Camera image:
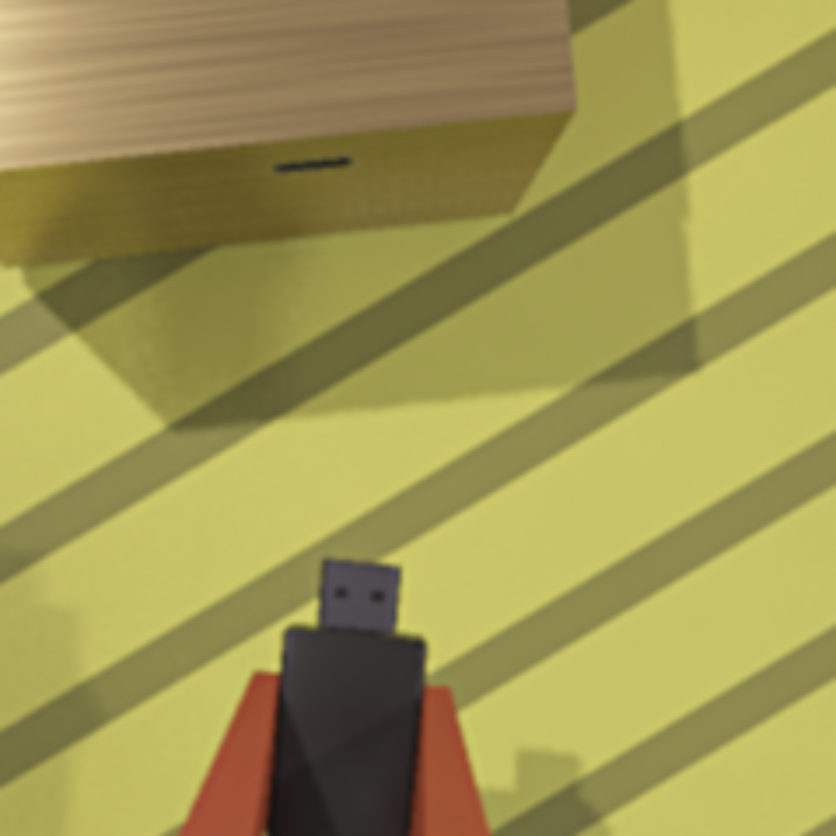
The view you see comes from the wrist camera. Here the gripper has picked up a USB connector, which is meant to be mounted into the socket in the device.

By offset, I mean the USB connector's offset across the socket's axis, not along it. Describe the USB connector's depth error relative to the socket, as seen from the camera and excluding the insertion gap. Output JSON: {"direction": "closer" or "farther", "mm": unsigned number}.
{"direction": "closer", "mm": 15.6}
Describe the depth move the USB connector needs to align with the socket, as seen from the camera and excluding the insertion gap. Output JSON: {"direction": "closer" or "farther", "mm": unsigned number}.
{"direction": "farther", "mm": 15.6}
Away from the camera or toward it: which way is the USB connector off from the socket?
toward
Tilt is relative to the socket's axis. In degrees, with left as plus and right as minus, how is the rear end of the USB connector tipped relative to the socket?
+12°
